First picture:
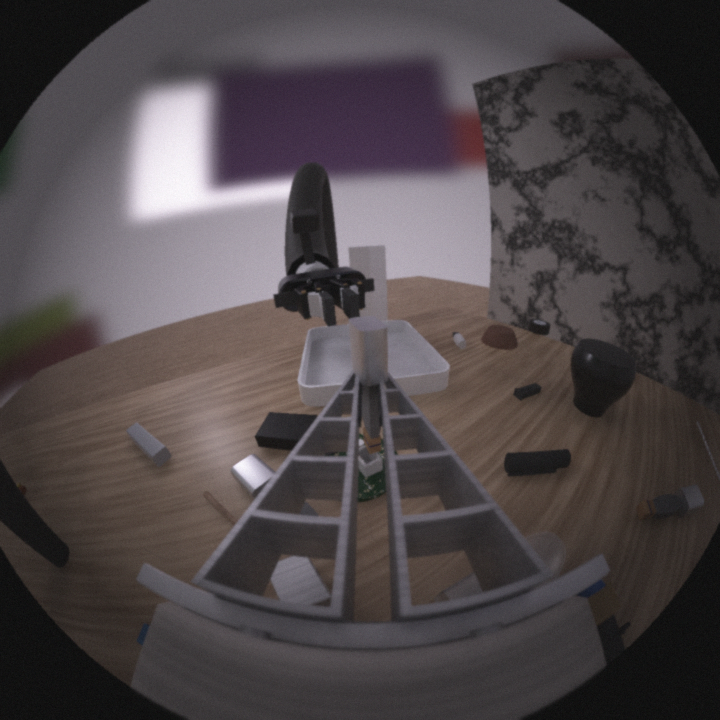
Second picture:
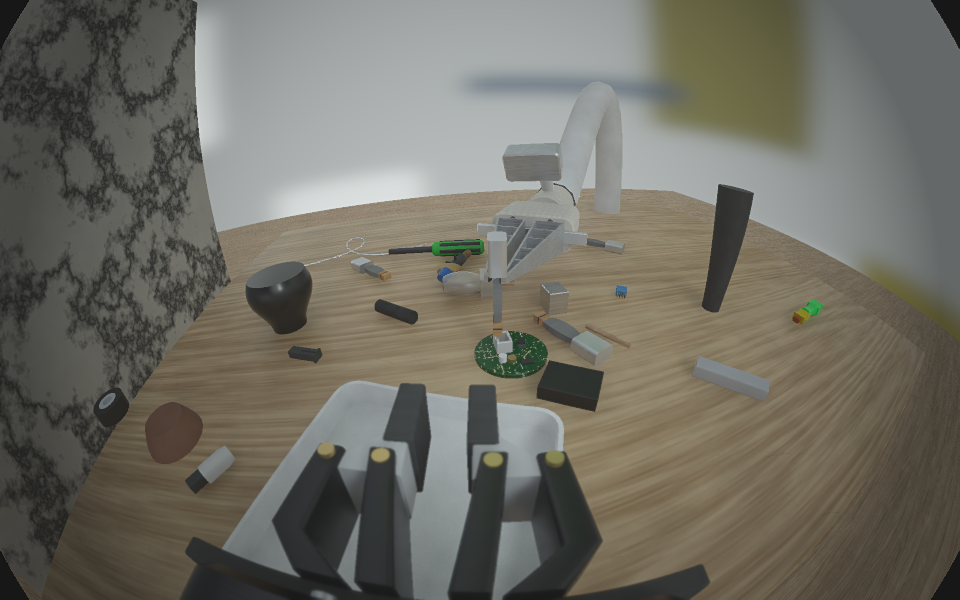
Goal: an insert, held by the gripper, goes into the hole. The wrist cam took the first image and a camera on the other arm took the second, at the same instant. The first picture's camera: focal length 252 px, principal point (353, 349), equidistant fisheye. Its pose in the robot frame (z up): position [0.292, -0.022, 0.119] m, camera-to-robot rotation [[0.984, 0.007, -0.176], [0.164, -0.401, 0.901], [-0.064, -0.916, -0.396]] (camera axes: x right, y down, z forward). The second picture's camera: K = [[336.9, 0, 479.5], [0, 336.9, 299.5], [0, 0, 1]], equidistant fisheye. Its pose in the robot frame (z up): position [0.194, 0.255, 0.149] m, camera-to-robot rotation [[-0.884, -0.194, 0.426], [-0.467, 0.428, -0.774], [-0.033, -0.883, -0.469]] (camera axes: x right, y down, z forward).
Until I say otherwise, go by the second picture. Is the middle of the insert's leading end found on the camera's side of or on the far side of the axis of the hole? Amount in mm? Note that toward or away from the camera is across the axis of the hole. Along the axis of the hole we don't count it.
1 mm to the camera's side
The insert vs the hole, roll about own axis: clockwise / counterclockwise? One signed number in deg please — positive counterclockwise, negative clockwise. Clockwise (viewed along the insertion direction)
-11.8
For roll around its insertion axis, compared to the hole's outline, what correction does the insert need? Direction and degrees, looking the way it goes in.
Counterclockwise 11.8°
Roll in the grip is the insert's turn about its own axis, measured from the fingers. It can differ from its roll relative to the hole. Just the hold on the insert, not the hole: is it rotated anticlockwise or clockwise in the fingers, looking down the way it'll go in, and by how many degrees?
Anticlockwise, 18.4°
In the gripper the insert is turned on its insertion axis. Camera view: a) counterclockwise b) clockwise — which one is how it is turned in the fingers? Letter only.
a
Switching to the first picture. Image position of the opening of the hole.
(366, 454)
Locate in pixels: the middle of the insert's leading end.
(372, 447)
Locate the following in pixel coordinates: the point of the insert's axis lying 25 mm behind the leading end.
(370, 411)
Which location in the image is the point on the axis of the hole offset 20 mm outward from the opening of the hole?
(365, 428)
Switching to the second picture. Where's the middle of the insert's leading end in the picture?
(497, 332)
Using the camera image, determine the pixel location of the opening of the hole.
(502, 336)
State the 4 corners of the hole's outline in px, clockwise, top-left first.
(496, 333), (505, 331), (509, 340), (499, 341)
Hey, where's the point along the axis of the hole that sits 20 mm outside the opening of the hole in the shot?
(502, 312)
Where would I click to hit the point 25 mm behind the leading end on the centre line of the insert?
(497, 301)
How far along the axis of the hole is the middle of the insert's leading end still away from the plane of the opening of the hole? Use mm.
4 mm
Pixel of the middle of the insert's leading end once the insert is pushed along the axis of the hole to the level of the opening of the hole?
(497, 337)
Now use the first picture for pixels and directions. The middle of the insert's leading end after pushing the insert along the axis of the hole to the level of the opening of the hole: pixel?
(372, 452)
